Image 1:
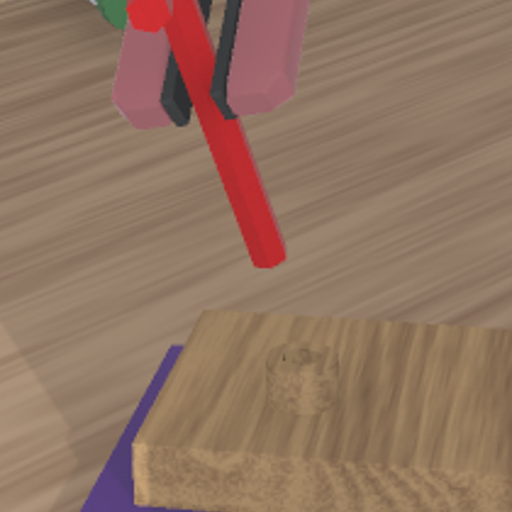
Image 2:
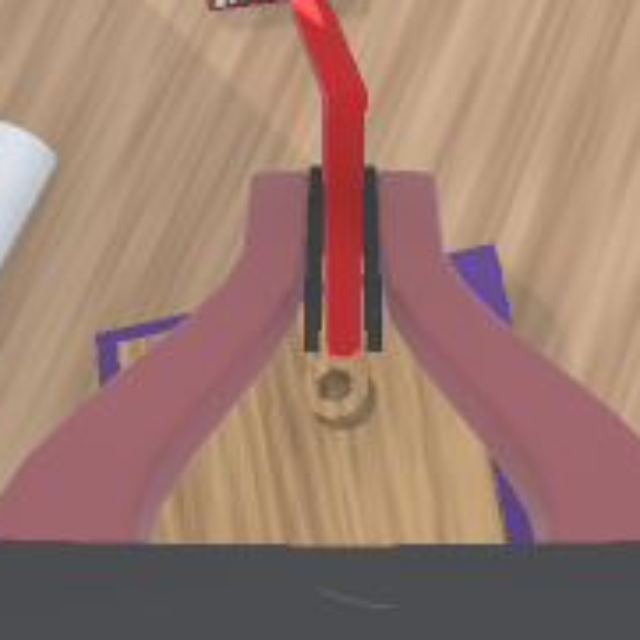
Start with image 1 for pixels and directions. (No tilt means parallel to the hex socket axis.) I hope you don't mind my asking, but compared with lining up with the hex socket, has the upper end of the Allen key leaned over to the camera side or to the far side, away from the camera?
Camera side

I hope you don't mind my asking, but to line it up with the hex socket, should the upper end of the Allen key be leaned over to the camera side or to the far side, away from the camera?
Far side

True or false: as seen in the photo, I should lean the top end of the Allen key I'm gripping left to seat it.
False

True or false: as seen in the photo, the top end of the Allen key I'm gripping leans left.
True

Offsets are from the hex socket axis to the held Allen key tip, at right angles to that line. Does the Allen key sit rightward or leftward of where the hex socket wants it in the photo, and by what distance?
Leftward, 4 mm

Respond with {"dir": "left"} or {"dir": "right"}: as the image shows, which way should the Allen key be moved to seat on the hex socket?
{"dir": "right"}

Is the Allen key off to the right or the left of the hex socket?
It's off to the left.
